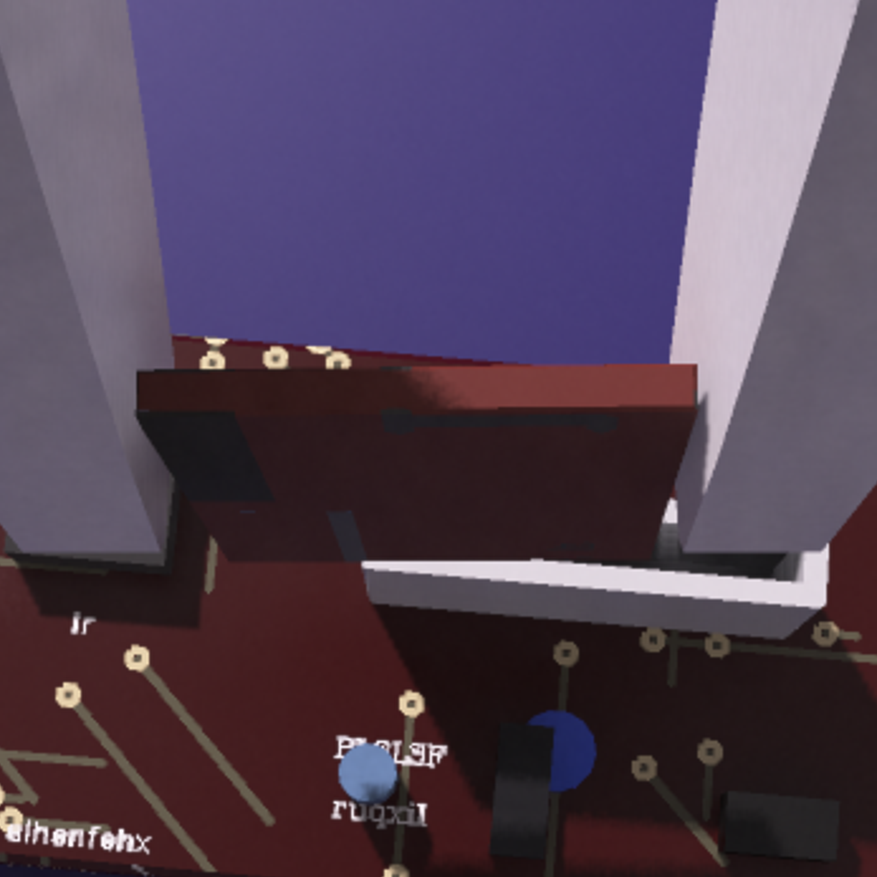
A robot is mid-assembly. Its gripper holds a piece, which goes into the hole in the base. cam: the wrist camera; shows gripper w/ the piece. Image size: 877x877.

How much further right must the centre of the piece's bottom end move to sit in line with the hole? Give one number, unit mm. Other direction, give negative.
+9.3
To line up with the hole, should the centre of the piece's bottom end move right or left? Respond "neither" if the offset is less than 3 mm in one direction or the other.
Right
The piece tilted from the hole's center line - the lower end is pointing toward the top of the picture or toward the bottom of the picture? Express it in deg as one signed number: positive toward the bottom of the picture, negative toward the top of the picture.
+2
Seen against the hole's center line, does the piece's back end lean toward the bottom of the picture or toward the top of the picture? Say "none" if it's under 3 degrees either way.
none
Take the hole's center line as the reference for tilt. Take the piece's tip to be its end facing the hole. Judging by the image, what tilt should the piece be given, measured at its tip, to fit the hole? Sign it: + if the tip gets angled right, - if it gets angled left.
-2°
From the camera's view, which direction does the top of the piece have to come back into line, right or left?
Right
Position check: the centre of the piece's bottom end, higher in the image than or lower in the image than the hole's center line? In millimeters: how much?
Lower, 1.1 mm
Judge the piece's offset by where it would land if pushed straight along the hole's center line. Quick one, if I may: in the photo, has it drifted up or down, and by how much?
Down, 1.1 mm
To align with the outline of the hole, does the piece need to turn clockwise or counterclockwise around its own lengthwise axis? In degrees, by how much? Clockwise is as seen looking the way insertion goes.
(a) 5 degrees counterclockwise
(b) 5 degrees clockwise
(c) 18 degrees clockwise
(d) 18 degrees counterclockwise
b
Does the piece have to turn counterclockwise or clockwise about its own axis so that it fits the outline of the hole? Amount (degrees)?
Clockwise, 5 degrees
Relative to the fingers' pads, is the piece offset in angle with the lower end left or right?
Right
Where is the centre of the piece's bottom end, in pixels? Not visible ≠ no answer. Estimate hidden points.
(438, 543)
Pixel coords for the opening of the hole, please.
(595, 540)
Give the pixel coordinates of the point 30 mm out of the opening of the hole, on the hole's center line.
(642, 423)
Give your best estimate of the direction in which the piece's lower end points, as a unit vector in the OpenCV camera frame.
[0.04, 0.21, 0.98]
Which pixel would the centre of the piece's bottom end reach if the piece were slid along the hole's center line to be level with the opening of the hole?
(439, 558)
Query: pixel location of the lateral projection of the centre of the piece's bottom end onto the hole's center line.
(602, 525)
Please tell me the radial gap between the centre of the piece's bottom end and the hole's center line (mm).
9.4 mm
